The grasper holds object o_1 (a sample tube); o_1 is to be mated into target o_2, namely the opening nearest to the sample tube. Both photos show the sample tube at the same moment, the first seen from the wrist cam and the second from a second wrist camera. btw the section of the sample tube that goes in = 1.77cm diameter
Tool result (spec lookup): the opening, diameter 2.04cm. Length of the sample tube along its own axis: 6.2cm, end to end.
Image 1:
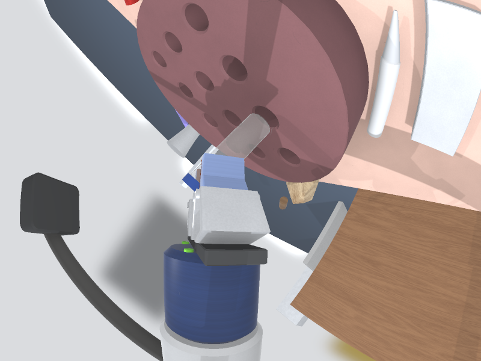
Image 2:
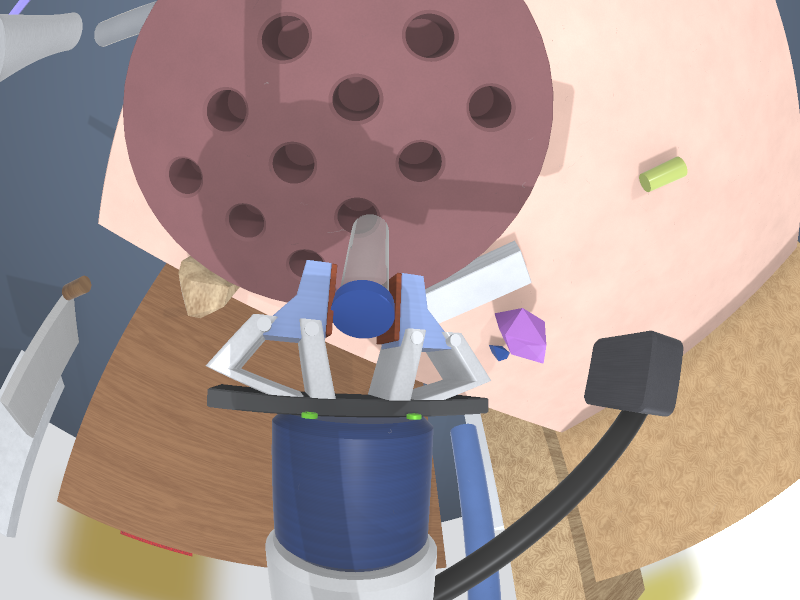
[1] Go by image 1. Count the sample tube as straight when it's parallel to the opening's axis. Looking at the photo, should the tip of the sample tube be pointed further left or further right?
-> It should be pointed further left.

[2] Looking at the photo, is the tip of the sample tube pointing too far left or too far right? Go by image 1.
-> It's pointing too far right.

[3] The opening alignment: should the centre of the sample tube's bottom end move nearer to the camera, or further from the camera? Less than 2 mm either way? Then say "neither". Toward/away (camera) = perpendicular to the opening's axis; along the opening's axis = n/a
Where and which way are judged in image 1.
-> further

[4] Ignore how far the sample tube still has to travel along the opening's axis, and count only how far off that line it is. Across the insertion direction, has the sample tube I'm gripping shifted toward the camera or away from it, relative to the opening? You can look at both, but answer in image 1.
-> It has shifted toward the camera.

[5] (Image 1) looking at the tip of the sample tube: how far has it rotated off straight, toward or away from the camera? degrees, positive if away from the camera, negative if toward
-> -3.4°

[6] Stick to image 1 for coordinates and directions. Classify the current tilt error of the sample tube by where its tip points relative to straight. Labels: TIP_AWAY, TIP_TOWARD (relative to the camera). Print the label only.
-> TIP_TOWARD

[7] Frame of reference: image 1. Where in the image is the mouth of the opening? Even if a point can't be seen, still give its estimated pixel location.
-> (265, 118)

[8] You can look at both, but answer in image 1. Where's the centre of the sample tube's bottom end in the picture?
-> (260, 122)

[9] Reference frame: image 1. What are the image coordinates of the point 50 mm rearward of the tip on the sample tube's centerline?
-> (208, 176)

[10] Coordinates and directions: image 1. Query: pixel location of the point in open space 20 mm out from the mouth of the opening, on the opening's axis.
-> (249, 137)

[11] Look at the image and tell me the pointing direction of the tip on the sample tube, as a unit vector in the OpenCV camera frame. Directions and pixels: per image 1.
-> [0.66, -0.73, 0.20]

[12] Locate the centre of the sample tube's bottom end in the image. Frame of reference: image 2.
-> (370, 230)

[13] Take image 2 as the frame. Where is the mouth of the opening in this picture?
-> (357, 218)

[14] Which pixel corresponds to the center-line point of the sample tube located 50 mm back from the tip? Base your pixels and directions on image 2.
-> (364, 292)

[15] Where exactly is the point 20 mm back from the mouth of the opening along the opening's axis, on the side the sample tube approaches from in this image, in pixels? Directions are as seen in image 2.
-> (355, 239)

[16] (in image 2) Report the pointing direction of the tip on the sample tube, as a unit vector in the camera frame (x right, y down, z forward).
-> [-0.03, -0.62, 0.78]

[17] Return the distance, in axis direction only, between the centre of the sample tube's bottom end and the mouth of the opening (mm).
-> 9.7 mm

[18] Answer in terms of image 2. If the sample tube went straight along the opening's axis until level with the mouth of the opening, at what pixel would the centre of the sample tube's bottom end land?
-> (370, 220)

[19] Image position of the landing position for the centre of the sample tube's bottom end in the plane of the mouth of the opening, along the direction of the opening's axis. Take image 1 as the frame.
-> (268, 113)
